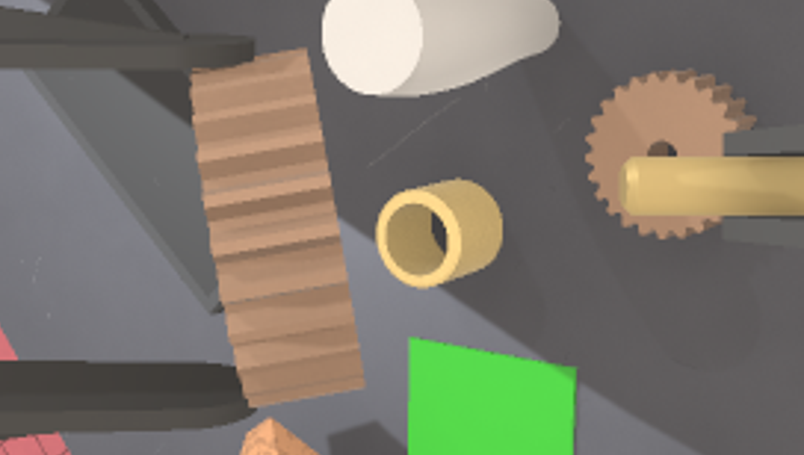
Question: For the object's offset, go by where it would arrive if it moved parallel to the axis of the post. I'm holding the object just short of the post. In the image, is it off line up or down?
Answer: down

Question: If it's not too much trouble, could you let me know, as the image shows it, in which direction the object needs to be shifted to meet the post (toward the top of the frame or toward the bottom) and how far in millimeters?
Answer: Toward the top of the frame, 3.7 mm

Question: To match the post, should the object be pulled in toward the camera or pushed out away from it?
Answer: Pulled in

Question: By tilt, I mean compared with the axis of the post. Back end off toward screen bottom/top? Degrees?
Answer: Toward screen bottom, 10°
